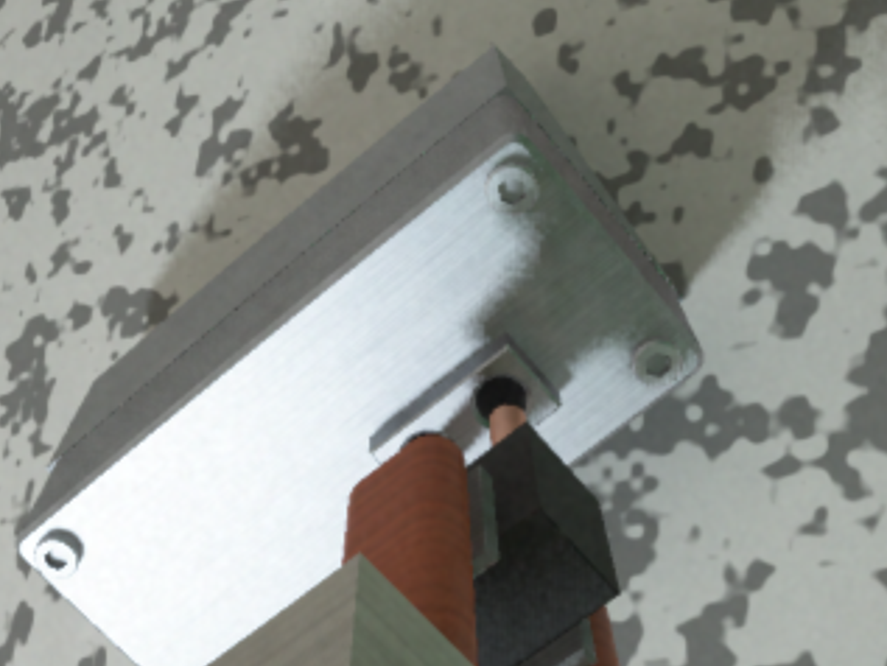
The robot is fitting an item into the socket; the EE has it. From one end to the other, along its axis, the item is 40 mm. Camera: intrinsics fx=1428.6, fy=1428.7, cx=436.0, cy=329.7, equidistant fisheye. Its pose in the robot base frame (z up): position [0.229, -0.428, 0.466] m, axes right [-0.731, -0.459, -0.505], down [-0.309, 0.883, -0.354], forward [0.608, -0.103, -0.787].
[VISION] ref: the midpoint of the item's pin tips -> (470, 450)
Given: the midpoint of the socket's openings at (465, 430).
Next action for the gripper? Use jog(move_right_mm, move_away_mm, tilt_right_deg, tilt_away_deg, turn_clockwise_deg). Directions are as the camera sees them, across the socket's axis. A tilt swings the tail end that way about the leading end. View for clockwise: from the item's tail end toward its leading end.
jog(-0.5, -0.6, 0, 0, 0)
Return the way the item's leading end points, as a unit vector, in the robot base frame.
[0.68, -0.40, -0.61]
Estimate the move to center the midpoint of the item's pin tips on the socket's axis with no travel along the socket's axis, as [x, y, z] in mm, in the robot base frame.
[0.5, -0.2, 0.7]
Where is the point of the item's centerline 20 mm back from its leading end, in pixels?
(475, 527)
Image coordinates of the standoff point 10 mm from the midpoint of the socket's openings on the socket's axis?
(467, 464)
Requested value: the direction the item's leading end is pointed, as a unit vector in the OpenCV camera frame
[-0.01, -0.35, 0.94]
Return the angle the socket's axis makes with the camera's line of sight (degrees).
24.6 deg
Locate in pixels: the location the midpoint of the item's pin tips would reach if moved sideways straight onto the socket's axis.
(465, 446)
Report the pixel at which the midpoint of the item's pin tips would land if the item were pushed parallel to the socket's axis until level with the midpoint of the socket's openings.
(469, 434)
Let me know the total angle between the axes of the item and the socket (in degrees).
0.0 deg
